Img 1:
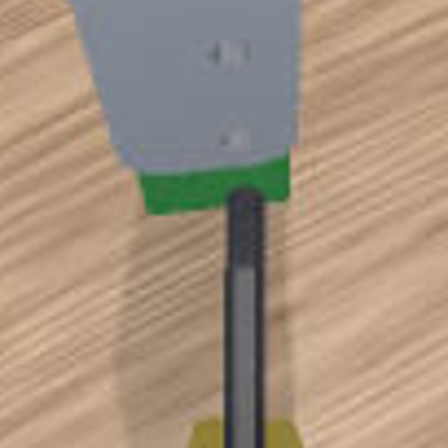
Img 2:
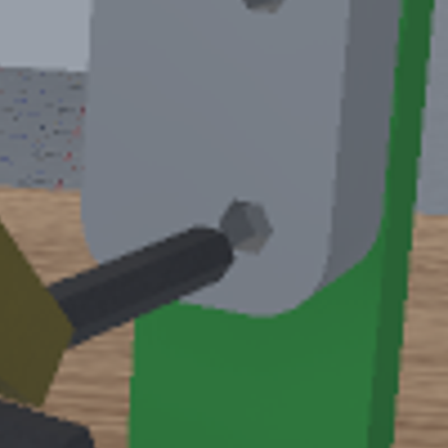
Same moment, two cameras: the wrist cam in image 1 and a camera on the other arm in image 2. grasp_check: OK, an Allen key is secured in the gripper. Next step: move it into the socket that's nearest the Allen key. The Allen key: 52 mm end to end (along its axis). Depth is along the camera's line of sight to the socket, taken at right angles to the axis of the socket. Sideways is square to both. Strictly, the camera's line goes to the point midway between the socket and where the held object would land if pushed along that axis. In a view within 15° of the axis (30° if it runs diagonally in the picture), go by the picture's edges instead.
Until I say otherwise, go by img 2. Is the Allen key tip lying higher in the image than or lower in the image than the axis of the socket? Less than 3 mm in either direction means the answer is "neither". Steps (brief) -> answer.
Tip at (211, 252), socket at (245, 227)
Gap along the axis ≈ 8.1 mm
Pushed straight in, it lands at (245, 232)
Its miss has a component of 4.4 px toward the bottom of the picture
Scale that way ≈ 10.62 px/mm
Offset = 4.4 / 10.62 = 0.4 mm
So: neither
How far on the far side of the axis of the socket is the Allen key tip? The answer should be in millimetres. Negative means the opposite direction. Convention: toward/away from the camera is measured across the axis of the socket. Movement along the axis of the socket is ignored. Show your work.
Img 2: tip at (211, 252), socket at (245, 227)
Img 1: tip at (245, 193), socket at (239, 139)
Let g be the gap along the axis, d the offset away from img 2's camera, and s the offset downward in img 2
s ≈ 0.4 mm
In img 2 it looks 3.8 mm out along the axis: 0.43 g + 0.9 d = 3.8
In img 1 it looks 7.4 mm out along the axis: 0.88 g + 0.28 d + 0.38 s = 7.4
Solving: g = 8.1 mm, d = 0.3 mm
So: 0.3
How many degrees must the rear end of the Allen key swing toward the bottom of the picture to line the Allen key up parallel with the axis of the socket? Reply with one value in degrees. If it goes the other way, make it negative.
4
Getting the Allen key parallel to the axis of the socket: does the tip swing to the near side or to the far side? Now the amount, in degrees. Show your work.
If it were straight, the Allen key would be seen about 27° from end-on
It's seen about 32° from end-on
Its rear end leans 32 - 27 = 5° to the far side, so its tip points to the near side
So: Far side, 5 degrees
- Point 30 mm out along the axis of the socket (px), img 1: (262, 341)
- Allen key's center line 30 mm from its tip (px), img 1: (244, 403)
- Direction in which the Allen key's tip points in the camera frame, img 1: [0.00, -0.98, 0.17]
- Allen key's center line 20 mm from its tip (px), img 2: (93, 302)
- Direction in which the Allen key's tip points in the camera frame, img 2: [0.47, -0.18, 0.86]
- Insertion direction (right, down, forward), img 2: [0.38, -0.20, 0.90]
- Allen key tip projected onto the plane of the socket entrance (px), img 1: (239, 141)
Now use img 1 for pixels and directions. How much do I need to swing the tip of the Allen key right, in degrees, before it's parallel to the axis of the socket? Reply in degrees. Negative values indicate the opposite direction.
-6
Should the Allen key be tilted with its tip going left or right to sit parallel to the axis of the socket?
Left
